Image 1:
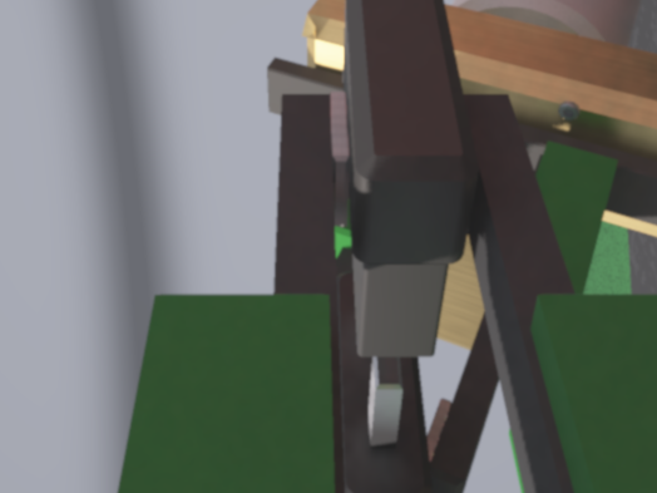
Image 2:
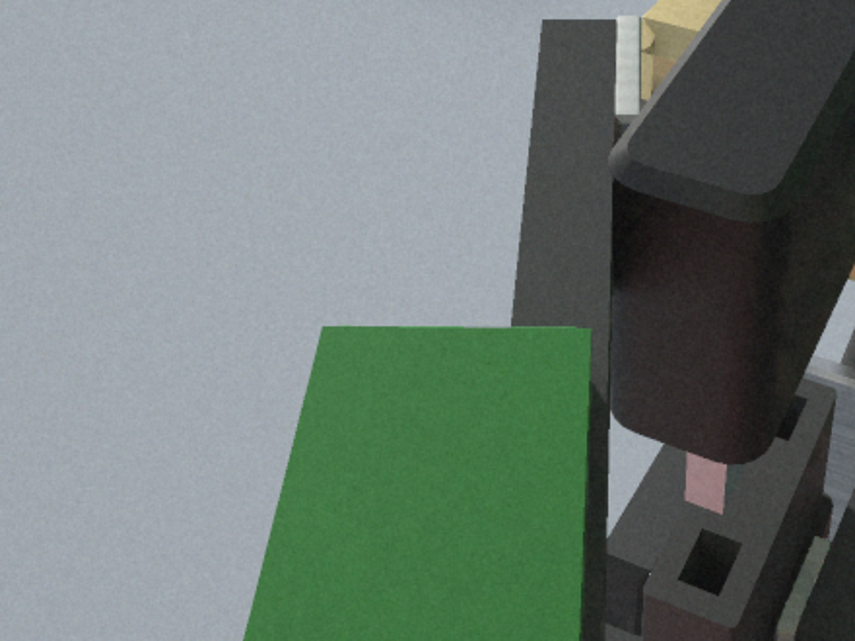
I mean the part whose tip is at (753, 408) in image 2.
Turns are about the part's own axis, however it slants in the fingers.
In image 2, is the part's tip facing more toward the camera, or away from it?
away
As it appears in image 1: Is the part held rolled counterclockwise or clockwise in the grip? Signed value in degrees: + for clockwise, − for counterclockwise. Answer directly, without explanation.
-24.0
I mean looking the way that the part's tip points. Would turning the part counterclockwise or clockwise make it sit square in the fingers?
counterclockwise
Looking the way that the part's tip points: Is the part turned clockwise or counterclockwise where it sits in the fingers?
clockwise
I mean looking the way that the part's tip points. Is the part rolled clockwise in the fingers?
yes
